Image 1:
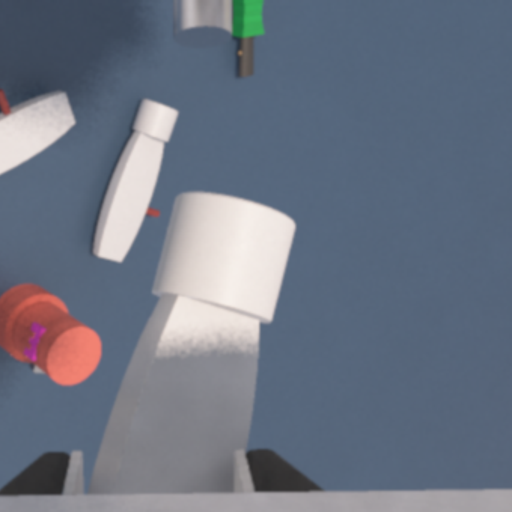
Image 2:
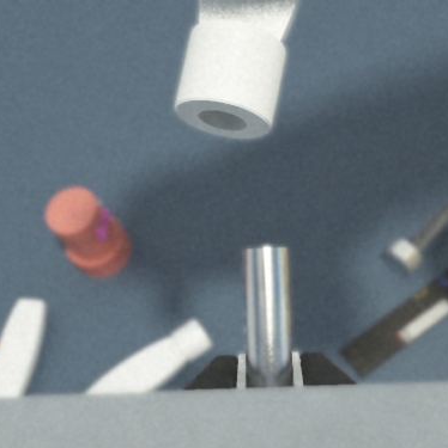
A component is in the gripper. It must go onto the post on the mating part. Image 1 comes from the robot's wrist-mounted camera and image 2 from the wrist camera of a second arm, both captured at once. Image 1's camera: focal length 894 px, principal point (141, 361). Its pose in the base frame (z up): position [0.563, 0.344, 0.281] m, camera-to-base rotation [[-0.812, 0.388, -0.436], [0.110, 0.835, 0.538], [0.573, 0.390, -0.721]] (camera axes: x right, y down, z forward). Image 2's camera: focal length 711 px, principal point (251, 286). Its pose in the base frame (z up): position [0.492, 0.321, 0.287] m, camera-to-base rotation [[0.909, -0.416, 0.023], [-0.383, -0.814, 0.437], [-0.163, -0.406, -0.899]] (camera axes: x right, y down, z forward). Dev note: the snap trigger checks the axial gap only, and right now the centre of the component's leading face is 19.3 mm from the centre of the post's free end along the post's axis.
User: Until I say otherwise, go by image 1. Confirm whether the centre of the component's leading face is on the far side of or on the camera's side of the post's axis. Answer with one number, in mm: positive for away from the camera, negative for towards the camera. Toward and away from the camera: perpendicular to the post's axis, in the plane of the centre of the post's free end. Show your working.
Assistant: Image 1: leading end at (235, 210), post at (202, 37)
Image 2: leading end at (222, 120), post at (264, 248)
Let g be the gap along the axis, d the offset away from image 1's camera, and s the offset to the right in image 1
s ≈ 3.5 mm
In image 1 it looks 19.6 mm out along the axis: 0.94 g + 0.35 d - 0.01 s = 19.6
In image 2 it looks -5.6 mm across the axis (right is positive): -0.58 d - 0.81 s = -5.6
Solving: g = 19.1 mm, d = 4.8 mm
Answer: 4.8
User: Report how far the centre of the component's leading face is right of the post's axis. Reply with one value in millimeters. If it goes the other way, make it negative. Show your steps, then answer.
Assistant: Leading end at (235, 210), post at (202, 37)
Gap along the axis ≈ 19.3 mm
Pushed straight on, it lands at (233, 50)
Its miss has a component of 30.2 px right
Scale that way ≈ 8.55 px/mm
Offset = 30.2 / 8.55 = 3.5 mm
Answer: 3.5
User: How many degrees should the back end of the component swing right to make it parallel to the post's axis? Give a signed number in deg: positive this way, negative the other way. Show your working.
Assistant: Leading end at (235, 210)
30 mm back along its center line: (173, 454)
If it were straight, that would be at (240, 461)
The difference has a component of 66.0 px left
At about 8.42 px/mm, that's 66.0 / 8.42 = 7.8 mm
Its back end leans asin(7.8 / 30) = 15° that way, so its leading end points right
Answer: 15
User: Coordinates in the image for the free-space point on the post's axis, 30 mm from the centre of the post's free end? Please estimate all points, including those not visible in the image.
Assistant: (207, 297)
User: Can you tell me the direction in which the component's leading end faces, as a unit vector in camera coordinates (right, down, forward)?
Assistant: [0.25, -0.97, 0.01]
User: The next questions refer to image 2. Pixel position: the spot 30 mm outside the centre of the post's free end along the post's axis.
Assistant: (257, 42)
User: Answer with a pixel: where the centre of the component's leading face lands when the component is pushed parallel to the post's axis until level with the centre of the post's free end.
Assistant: (227, 250)
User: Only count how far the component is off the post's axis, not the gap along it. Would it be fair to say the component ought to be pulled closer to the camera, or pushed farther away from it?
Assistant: pulled
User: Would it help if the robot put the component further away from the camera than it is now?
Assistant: No
